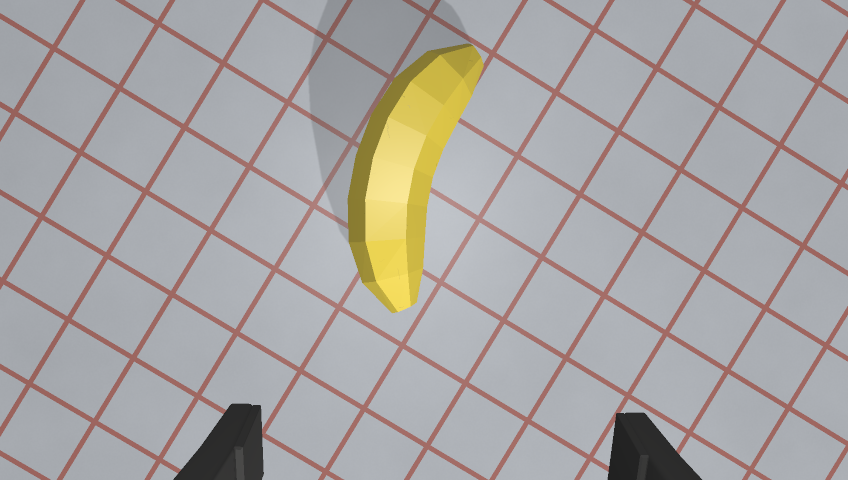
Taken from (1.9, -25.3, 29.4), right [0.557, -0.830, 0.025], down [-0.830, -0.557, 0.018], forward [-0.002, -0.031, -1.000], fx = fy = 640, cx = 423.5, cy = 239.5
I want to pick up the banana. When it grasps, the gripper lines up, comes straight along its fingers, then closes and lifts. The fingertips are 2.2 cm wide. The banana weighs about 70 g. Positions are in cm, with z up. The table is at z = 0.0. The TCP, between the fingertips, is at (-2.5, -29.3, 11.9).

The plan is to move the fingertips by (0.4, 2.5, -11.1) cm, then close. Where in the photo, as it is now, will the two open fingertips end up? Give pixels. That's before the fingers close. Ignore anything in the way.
(276, 319) and (490, 324)

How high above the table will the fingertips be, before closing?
0.8 cm

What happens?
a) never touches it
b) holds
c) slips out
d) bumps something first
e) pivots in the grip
c

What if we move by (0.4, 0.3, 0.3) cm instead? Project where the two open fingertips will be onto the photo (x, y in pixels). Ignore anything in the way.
(260, 425) and (614, 433)
